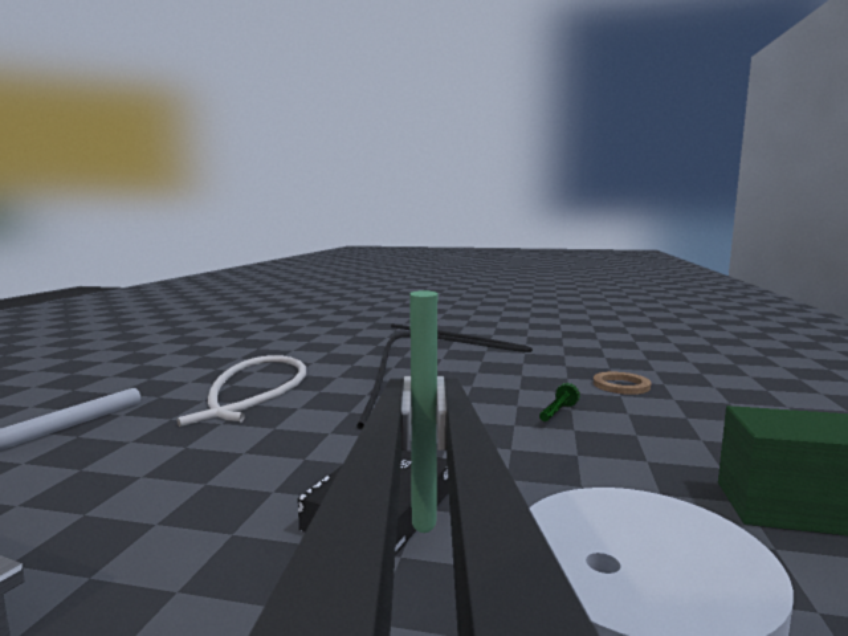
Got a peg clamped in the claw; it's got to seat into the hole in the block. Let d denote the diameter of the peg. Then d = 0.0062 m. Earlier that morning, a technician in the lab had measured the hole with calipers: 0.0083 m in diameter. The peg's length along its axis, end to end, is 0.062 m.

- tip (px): (424, 530)
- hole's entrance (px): (603, 562)
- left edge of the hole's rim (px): (585, 561)
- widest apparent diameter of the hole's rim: 36 px
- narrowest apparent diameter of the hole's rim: 19 px
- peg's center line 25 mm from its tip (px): (424, 441)
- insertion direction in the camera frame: [0.00, 0.98, 0.19]
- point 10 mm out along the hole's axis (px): (605, 526)
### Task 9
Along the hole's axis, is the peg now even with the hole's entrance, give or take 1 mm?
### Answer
no
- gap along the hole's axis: 6 mm
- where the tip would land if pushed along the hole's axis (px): (424, 551)
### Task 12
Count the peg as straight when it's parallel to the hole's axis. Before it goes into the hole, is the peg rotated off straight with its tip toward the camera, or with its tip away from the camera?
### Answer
It's rotated with its tip away from the camera.
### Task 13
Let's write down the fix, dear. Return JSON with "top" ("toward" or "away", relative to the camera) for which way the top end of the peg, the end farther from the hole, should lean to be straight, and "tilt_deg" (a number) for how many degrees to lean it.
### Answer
{"top": "away", "tilt_deg": 3.5}
